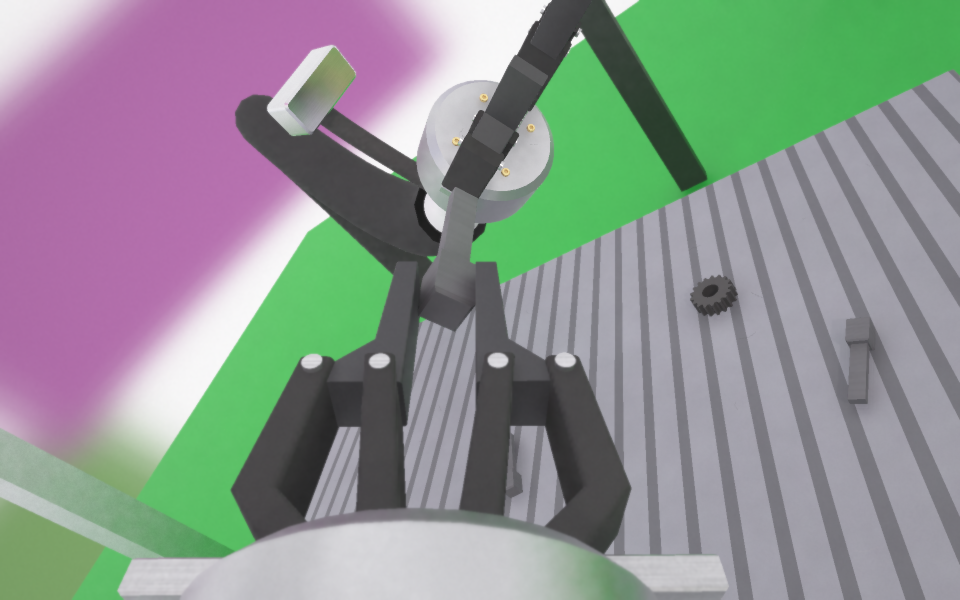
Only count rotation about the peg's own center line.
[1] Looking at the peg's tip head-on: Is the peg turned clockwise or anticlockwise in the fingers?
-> Anticlockwise
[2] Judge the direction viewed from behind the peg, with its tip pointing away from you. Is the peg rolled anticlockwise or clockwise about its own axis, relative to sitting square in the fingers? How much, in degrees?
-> Clockwise, 29°
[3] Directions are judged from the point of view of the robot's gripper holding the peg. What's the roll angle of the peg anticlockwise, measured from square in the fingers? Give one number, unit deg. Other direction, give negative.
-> -29
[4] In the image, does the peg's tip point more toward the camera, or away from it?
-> Away
